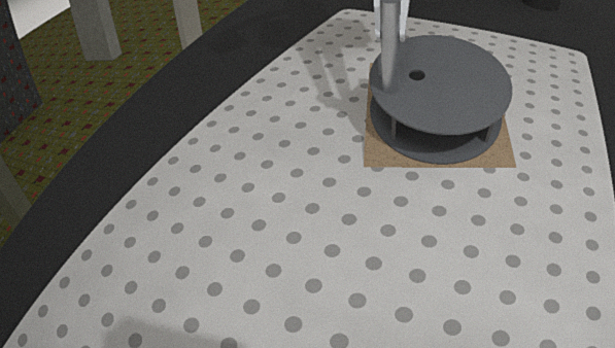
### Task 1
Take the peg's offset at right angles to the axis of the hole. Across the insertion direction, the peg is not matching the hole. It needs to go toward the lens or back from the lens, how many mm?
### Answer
Back from the lens, 17.8 mm.
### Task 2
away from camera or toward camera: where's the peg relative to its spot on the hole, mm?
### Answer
toward camera, 17.8 mm
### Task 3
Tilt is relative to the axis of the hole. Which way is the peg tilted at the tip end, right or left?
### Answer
Right
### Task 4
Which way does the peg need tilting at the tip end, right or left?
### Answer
Left
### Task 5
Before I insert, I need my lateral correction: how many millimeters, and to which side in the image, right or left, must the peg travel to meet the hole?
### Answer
20.1 mm, right
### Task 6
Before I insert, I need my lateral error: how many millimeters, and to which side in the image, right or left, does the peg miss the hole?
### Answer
20.1 mm, left
